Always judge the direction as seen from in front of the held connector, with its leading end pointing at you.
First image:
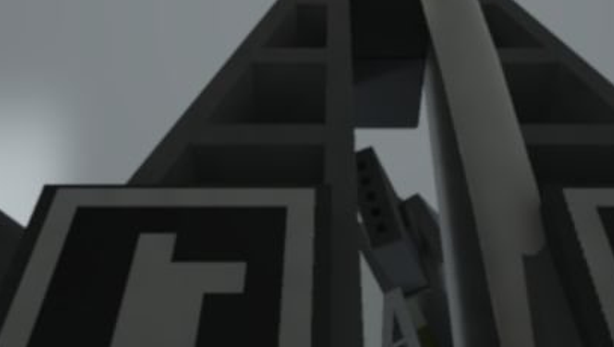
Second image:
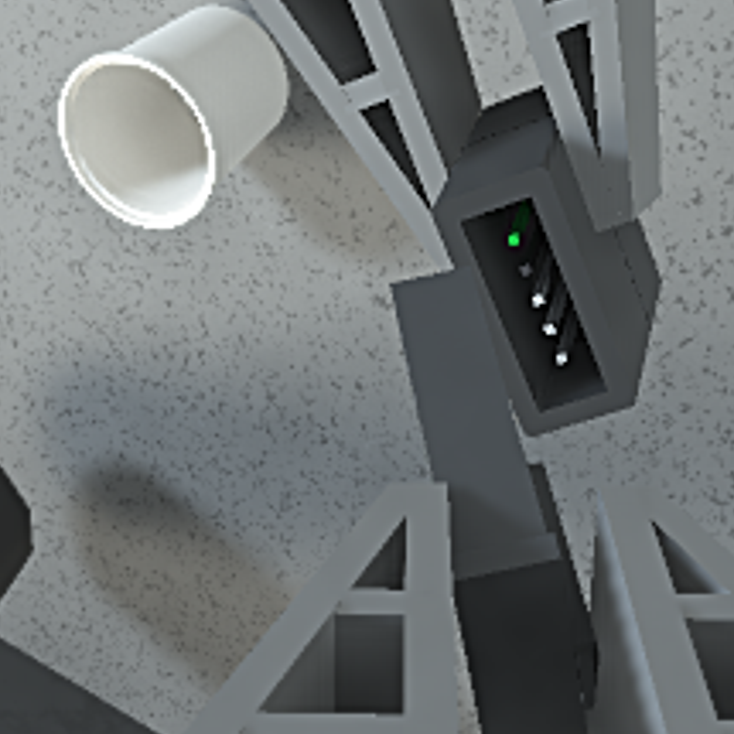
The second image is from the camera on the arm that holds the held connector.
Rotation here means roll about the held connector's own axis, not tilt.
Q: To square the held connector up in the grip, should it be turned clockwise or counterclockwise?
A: counterclockwise
